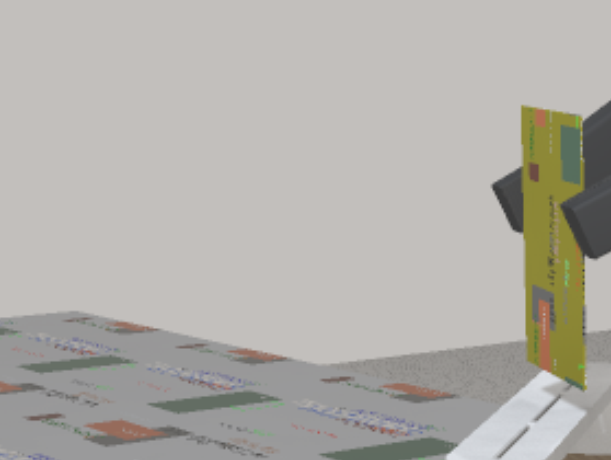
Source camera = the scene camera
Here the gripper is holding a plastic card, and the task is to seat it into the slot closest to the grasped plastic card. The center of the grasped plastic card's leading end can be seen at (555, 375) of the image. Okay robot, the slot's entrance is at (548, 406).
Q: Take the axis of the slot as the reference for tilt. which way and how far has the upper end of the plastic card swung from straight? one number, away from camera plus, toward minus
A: -2.7°

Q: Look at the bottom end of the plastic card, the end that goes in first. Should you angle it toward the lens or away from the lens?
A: toward

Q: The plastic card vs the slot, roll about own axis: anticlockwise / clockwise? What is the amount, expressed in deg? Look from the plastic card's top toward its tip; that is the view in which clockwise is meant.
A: anticlockwise, 30.2°

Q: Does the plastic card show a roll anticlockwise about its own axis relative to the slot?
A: yes

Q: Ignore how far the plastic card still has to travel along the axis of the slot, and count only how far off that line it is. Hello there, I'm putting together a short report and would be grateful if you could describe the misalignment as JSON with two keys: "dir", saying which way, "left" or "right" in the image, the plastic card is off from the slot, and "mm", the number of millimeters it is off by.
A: {"dir": "right", "mm": 2.4}

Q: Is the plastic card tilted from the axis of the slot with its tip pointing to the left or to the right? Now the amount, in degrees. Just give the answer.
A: right, 0.5°

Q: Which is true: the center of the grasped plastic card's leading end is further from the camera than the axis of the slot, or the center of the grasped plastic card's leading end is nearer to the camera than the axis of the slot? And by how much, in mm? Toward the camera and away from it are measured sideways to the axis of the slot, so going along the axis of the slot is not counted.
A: Hard to tell from this view: somewhere between 8.0 mm nearer and 10.0 mm further. I'd look again from closer, or from another side.
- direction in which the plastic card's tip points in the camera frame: [0.03, 0.97, 0.25]
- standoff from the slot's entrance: 10.2 mm
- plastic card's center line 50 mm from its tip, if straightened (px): (553, 222)
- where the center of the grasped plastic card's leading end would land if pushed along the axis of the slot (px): (555, 406)
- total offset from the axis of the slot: 2.5 mm
